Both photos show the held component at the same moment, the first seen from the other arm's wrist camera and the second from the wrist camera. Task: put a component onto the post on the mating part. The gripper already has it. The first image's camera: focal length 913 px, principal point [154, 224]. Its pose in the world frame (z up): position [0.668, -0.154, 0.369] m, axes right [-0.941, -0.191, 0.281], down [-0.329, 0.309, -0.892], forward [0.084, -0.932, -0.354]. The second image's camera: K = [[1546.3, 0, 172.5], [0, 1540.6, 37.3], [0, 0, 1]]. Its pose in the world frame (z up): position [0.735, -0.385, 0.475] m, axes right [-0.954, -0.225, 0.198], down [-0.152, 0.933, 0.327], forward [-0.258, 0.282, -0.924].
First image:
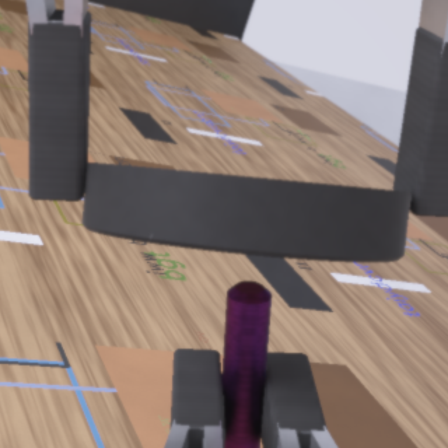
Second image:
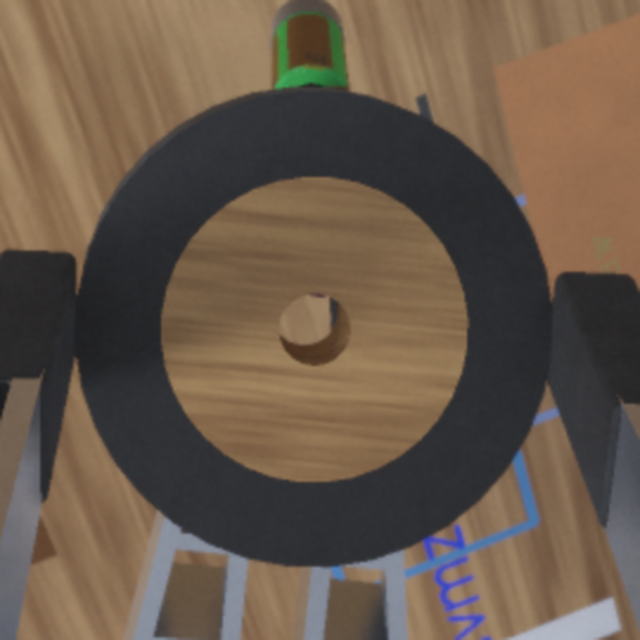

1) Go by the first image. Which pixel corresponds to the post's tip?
[249, 287]

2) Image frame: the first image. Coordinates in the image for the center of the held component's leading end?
[240, 241]

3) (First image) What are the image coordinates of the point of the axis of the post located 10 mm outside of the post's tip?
[253, 235]

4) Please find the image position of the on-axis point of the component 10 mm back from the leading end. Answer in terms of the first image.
[245, 184]

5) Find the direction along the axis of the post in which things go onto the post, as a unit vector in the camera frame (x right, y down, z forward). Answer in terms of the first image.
[-0.02, 0.93, 0.37]

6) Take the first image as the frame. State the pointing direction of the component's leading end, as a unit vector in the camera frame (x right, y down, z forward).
[-0.09, 0.99, 0.06]

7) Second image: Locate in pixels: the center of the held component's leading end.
[304, 310]

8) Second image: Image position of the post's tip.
[321, 274]

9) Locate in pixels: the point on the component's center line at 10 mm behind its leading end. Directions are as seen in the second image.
[313, 327]

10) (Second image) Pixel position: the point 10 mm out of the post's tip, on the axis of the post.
[323, 313]

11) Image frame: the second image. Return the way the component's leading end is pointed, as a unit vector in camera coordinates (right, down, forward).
[-0.02, -0.02, 1.00]

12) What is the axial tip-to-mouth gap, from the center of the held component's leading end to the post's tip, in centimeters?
0.89 cm

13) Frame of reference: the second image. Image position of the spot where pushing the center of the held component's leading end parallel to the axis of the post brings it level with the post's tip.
[303, 276]

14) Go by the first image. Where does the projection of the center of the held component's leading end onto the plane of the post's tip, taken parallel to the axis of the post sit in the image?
[237, 287]

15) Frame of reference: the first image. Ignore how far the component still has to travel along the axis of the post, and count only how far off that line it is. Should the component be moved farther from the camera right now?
Yes

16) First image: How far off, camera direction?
0.7 mm too close to the camera.

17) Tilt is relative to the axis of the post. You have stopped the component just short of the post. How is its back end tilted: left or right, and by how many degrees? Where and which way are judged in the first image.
Right, 2°

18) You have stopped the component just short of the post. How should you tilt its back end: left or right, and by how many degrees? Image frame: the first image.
Left, 2°

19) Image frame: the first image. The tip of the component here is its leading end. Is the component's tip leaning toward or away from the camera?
It's leaning toward the camera.

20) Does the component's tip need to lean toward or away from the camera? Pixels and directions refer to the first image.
It needs to lean away from the camera.
